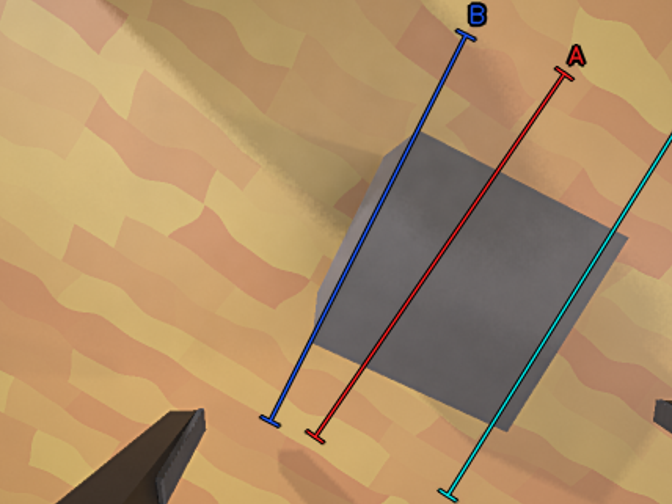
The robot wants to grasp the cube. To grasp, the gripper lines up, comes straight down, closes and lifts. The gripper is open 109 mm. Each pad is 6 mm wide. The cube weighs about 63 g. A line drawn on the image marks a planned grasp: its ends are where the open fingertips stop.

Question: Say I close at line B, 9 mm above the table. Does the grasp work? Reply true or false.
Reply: true
